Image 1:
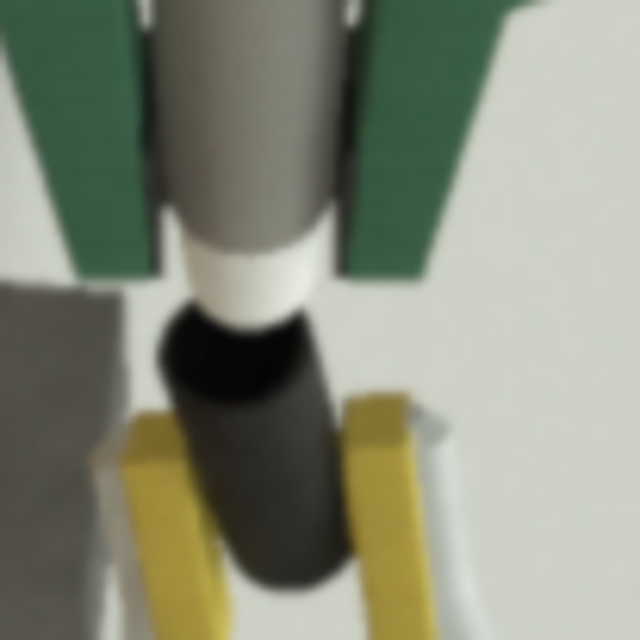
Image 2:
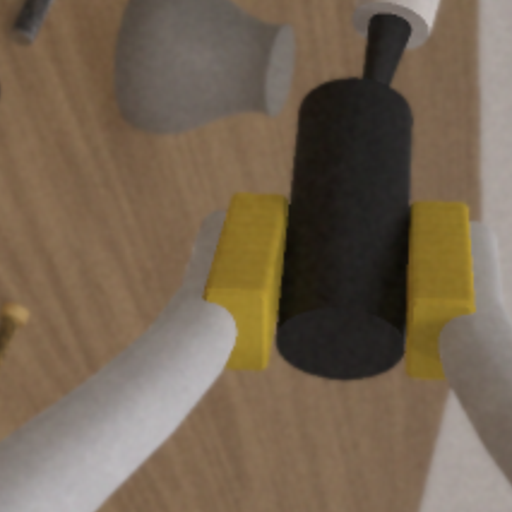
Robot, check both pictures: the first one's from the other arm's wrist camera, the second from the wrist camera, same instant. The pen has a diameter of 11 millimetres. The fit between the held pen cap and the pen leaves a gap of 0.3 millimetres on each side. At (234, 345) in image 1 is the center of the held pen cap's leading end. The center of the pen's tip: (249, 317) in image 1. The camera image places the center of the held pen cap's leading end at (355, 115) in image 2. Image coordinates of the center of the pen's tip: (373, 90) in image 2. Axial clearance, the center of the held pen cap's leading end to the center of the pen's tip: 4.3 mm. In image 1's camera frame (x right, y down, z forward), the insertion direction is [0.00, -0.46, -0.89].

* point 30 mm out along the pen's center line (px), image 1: (249, 441)
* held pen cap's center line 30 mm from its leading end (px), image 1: (289, 516)
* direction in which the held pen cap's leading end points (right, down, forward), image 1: [-0.17, -0.61, -0.77]
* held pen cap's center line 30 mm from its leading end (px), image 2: (341, 325)
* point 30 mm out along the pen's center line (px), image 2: (315, 313)
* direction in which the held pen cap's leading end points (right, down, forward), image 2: [0.07, -0.76, 0.65]
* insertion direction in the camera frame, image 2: [0.23, -0.85, 0.47]
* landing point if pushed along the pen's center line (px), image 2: (363, 85)
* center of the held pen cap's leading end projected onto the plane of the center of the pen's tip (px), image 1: (233, 325)
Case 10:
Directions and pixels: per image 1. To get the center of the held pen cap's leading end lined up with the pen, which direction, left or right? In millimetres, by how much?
right, 1.3 mm
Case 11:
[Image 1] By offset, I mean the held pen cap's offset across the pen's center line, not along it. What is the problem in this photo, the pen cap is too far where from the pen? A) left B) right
A
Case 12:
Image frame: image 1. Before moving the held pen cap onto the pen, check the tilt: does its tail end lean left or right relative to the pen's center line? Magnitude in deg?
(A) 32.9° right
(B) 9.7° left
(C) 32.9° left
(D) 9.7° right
D
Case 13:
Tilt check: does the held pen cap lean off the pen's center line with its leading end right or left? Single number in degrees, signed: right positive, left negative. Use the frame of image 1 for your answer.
-9.7
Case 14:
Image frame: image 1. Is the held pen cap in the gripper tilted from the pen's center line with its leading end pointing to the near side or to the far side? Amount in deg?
far side, 11.0°
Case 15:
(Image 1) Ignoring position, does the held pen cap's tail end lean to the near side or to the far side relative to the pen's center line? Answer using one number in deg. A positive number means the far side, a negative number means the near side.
-11.0
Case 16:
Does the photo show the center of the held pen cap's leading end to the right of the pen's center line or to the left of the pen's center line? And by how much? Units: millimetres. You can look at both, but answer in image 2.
left, 1.4 mm
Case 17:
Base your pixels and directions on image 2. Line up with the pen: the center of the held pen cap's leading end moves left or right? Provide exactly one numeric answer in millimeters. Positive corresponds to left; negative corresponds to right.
-1.4
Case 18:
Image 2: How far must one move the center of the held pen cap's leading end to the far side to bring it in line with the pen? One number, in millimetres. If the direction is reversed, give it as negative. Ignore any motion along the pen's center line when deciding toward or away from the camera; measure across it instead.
0.5
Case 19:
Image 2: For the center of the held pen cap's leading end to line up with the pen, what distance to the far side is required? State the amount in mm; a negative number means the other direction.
0.5
